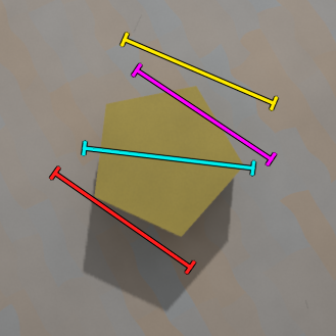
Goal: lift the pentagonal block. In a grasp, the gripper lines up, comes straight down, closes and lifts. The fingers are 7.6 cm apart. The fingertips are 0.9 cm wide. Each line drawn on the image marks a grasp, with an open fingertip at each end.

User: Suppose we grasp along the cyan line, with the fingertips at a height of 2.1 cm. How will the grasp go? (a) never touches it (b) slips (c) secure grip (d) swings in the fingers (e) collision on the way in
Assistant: c
